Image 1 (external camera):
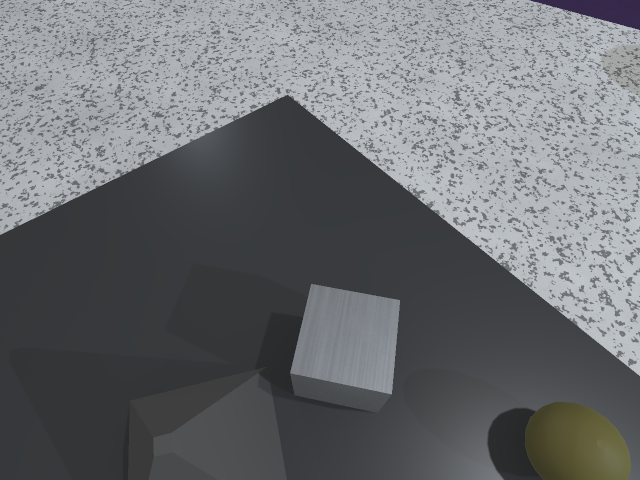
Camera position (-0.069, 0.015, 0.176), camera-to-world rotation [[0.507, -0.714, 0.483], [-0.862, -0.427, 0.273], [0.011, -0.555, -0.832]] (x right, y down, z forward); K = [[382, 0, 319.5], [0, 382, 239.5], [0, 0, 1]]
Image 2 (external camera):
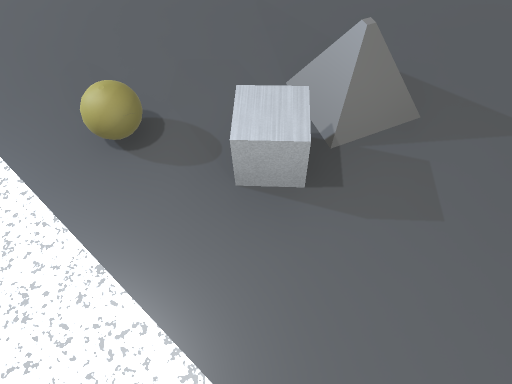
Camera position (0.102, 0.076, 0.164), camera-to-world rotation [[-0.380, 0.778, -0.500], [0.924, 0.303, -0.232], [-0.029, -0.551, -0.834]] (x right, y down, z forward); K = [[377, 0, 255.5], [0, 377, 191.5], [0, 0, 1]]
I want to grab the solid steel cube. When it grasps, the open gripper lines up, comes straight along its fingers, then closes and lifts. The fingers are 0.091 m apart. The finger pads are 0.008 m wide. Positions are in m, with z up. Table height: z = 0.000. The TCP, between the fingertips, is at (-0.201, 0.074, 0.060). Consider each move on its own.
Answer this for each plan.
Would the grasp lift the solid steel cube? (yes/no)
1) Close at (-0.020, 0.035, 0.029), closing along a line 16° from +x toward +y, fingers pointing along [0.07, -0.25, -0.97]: yes
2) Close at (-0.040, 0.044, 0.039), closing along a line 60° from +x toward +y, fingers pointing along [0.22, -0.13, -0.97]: no
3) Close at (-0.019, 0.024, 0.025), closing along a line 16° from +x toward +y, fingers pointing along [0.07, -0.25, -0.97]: yes
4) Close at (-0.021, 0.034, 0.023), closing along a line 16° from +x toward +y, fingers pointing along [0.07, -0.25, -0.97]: yes
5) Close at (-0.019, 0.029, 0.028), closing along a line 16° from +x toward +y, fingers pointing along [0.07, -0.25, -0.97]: yes
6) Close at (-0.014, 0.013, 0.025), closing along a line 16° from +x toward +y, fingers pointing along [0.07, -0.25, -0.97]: yes
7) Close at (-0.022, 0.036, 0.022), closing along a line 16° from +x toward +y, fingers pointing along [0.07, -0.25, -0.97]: yes
